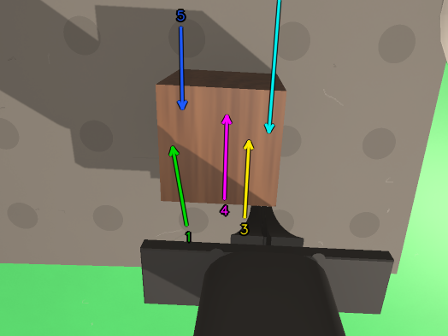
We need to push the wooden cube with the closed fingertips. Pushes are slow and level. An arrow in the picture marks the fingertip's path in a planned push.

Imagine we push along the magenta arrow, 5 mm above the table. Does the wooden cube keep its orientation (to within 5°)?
Yes
